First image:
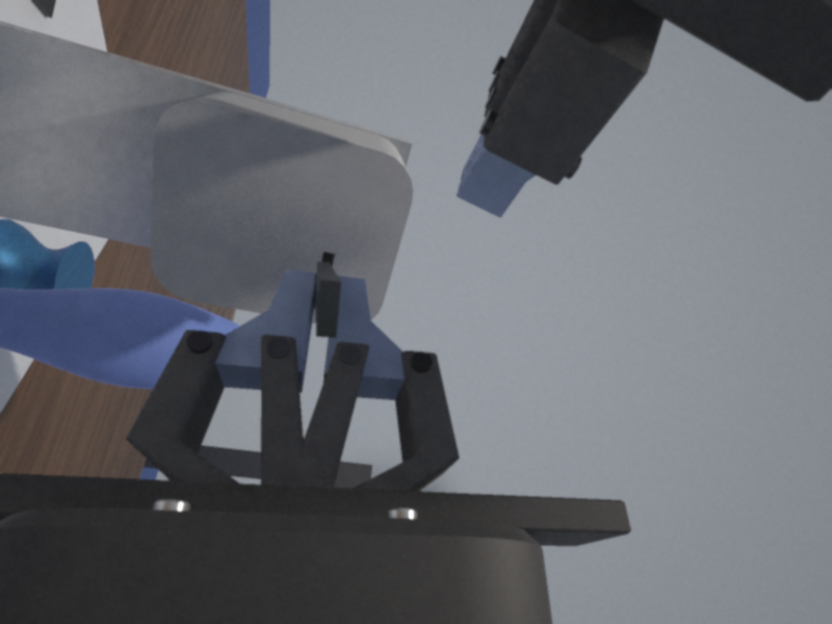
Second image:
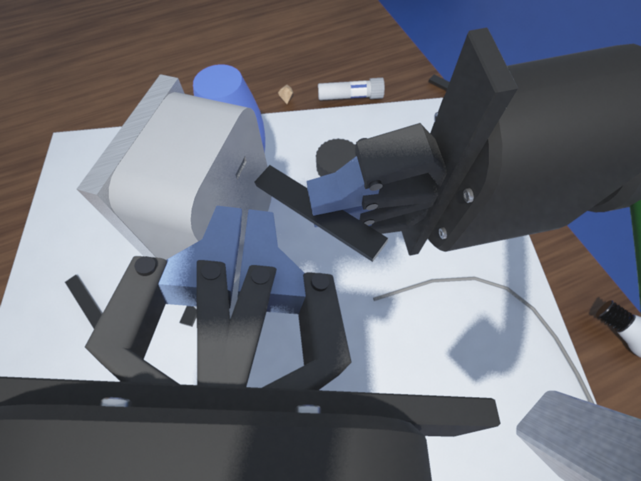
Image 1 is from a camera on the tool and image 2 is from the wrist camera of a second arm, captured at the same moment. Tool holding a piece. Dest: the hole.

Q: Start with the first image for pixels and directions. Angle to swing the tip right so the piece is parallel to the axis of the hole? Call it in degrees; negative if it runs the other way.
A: 2

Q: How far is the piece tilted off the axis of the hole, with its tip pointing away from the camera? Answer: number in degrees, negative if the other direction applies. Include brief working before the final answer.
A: Tip at (321, 278)
50 mm back along its center line: (327, 302)
If it were straight, that would be at (306, 381)
The difference has a component of 72.9 px closer to the camera
At about 4.22 px/mm, that's 72.9 / 4.22 = 17.3 mm
Its rear end leans asin(17.3 / 50) = 20° that way, so its tip points farther from the camera
So: 20

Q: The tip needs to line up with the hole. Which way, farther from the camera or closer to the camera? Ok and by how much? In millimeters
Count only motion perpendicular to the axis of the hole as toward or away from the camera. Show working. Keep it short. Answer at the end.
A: The first image: tip at (321, 278), hole at (326, 267)
The second image: tip at (263, 175), hole at (241, 168)
Let g be the gap along the axis, d the offset away from the first image's camera, and s the offset to the right in the first image
s ≈ -0.9 mm
In the first image it looks 3.5 mm out along the axis: 0.4 g + 0.91 d + 0.01 s = 3.5
In the second image it looks 9.4 mm out along the axis: 0.92 g + 0.2 d - 0.34 s = 9.4
Solving: g = 10.0 mm, d = -0.5 mm
So: farther, 0.5 mm

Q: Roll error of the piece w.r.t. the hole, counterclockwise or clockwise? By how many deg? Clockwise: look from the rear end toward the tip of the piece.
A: counterclockwise, 6°
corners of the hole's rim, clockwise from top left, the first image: (323, 251), (335, 253), (328, 282), (317, 280)
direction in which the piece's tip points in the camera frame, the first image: [-0.22, -0.16, 0.96]
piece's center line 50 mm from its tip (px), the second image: (360, 237)
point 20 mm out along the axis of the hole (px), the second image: (285, 178)
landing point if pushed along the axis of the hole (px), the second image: (241, 170)
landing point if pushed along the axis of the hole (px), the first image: (323, 265)

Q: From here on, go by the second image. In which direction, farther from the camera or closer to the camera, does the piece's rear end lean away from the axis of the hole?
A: closer

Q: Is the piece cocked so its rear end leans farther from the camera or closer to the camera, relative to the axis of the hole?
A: closer
